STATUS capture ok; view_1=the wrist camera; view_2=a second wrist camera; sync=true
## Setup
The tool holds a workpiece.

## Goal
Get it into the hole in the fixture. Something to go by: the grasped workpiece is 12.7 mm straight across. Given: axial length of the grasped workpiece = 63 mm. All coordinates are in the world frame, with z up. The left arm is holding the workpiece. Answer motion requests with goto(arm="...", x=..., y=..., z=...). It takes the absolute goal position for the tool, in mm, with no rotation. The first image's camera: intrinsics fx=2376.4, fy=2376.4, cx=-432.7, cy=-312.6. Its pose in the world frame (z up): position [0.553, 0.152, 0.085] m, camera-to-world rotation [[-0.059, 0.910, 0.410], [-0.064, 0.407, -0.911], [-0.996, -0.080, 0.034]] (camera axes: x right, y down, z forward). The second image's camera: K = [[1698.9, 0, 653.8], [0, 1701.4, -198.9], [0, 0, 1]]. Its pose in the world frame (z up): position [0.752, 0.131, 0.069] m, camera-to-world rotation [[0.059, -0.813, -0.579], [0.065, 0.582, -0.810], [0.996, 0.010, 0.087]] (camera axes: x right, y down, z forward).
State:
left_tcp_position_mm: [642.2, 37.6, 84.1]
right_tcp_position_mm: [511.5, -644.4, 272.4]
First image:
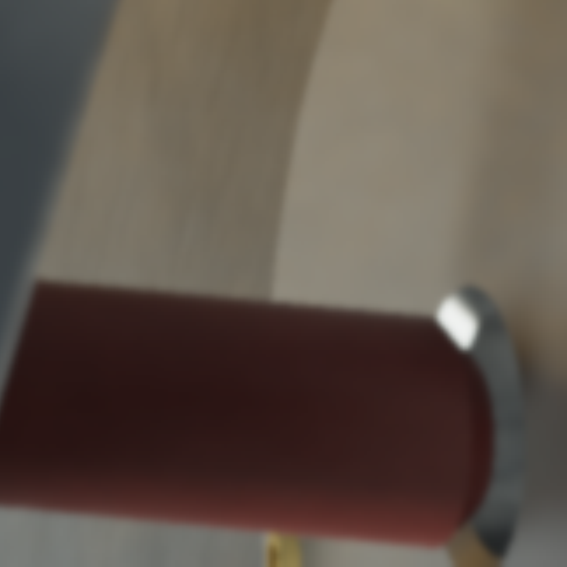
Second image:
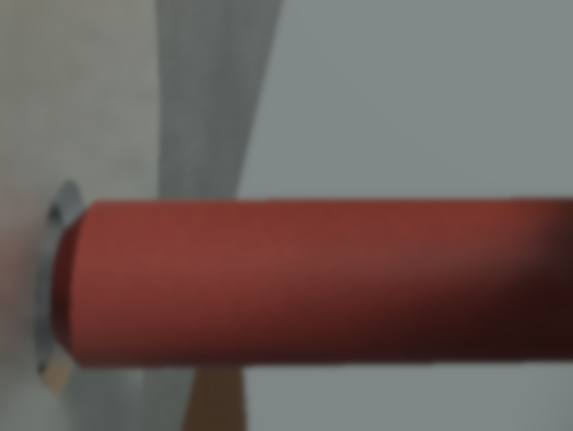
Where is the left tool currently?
[642.2, 37.6, 84.1]
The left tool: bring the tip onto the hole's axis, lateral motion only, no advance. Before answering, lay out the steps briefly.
Now at [642.2, 37.6, 84.1]
Move by [-0.2, 0.0, 0.0]
x: 642.2 - 0.2 = 642.0
y: 37.6 + 0.0 = 37.6
z: 84.1 + 0.0 = 84.1
=> goto(arm="left", x=642.0, y=37.6, z=84.1)
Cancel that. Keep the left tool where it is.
goto(arm="left", x=642.2, y=37.6, z=84.1)
